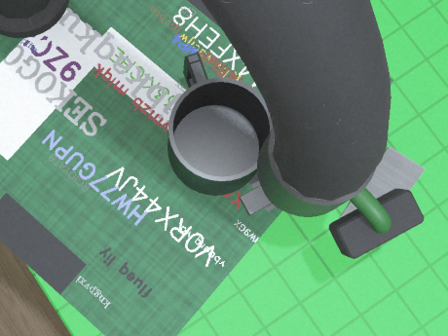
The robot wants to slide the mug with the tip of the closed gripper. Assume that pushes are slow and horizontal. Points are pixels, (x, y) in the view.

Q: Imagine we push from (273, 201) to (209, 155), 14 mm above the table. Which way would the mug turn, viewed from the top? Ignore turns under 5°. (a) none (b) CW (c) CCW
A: b
